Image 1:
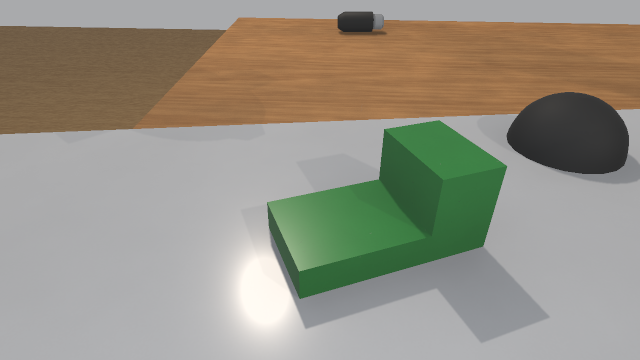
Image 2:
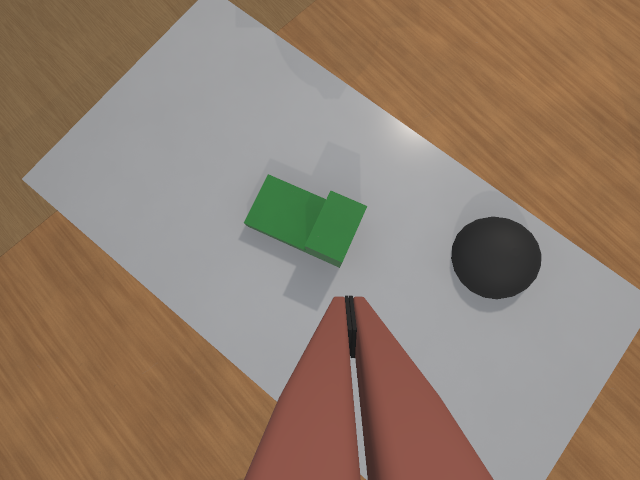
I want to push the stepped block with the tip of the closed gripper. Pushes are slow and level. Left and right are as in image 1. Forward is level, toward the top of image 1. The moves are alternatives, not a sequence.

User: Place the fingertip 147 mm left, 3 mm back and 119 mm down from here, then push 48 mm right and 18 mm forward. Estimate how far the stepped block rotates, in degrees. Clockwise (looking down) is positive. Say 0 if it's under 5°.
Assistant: 0

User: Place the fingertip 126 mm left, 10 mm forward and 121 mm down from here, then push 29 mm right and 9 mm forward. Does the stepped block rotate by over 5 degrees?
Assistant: No.

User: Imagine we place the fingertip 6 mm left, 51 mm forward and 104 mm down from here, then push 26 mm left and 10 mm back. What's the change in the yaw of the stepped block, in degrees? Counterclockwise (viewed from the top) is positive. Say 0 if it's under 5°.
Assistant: 0
